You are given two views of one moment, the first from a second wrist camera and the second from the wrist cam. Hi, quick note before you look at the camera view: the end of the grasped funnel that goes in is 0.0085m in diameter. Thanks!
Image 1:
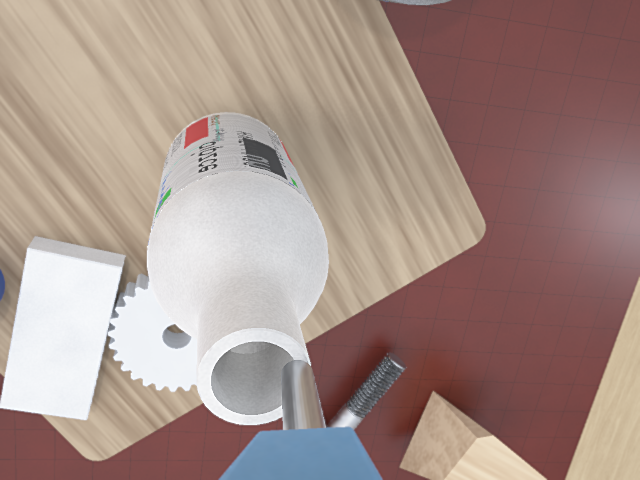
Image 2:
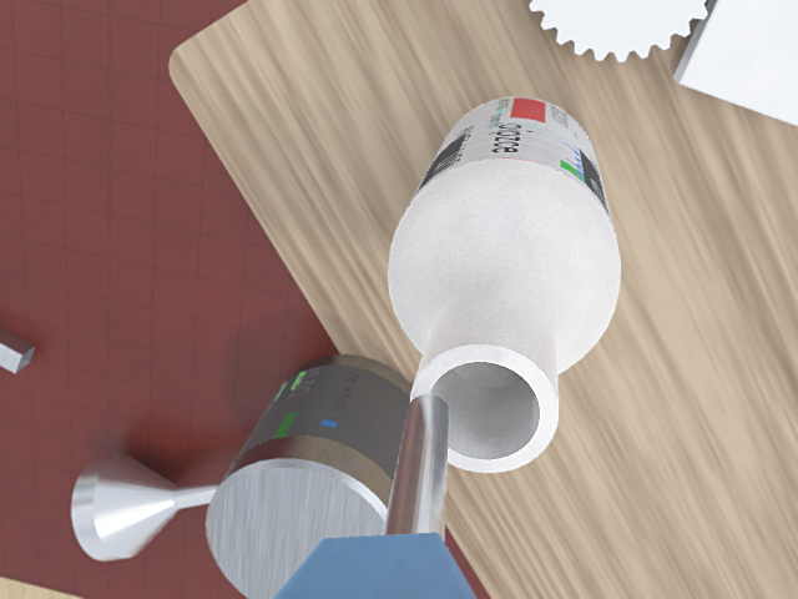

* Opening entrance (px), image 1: (255, 379)
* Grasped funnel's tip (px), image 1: (297, 374)
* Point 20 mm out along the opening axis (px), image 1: (263, 442)
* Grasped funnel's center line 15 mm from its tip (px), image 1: (302, 414)
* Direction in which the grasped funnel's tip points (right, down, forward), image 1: [-0.10, -0.31, 0.95]
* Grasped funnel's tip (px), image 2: (428, 411)
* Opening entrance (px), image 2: (482, 412)
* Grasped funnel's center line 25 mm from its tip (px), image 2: (415, 520)
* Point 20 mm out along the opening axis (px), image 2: (472, 486)
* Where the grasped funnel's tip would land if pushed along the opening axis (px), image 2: (428, 410)
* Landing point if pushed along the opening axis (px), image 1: (296, 372)
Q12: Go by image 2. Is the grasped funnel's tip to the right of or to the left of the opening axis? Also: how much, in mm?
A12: Left, 8.6 mm
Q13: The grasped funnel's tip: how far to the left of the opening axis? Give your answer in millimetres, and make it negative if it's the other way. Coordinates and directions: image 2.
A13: 8.6
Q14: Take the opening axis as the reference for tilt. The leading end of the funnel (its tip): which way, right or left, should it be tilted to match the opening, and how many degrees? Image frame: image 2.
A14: Right, 4°
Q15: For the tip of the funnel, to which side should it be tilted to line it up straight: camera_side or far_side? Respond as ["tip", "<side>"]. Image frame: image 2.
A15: ["tip", "far_side"]
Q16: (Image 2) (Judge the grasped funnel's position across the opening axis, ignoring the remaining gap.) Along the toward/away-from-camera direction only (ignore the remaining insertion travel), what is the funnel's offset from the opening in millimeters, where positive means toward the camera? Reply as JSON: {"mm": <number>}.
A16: {"mm": -1.8}
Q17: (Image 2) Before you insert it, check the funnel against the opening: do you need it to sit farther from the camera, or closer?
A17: Closer
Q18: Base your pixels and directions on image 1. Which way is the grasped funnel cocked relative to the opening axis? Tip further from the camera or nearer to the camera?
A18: Further
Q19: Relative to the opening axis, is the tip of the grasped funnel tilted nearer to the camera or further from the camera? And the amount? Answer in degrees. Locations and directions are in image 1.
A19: Further, 5 degrees
